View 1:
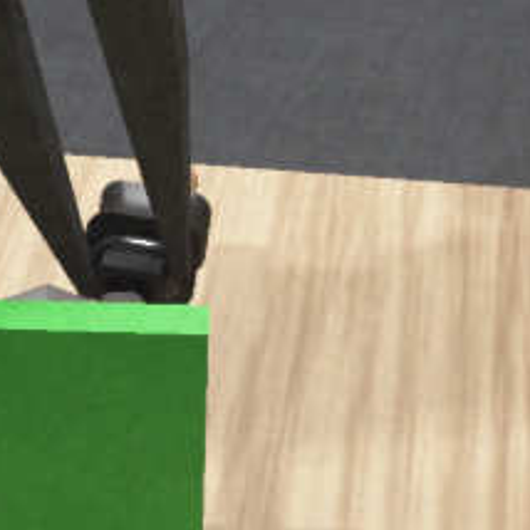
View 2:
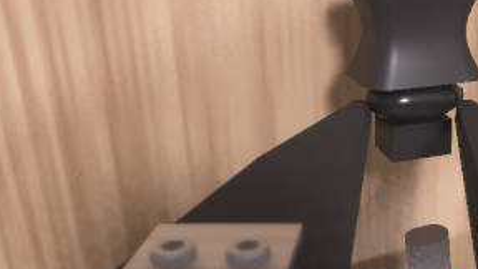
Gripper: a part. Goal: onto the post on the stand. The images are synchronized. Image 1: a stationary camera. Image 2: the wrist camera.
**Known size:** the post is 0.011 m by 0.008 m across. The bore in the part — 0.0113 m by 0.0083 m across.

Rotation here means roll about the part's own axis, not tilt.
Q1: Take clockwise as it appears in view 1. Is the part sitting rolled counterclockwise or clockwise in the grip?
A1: clockwise
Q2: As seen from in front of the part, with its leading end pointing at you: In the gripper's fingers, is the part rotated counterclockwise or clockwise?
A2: clockwise
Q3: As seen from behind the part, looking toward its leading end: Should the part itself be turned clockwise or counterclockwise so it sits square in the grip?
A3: clockwise
